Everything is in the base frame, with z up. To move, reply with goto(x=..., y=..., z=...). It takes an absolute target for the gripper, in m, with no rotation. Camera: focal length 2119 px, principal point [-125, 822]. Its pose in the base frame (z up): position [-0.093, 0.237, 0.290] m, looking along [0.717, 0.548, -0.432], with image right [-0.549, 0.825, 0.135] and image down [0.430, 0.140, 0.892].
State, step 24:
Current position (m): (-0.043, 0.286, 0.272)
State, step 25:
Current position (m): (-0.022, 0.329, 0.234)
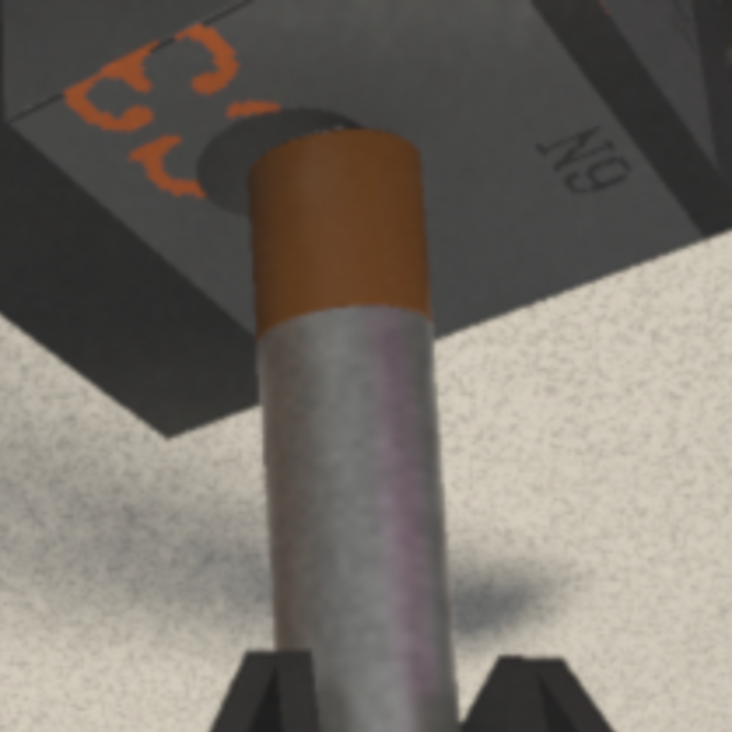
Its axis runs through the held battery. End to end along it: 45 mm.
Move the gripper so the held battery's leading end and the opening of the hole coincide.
goto(x=-0.019, y=0.328, z=0.232)
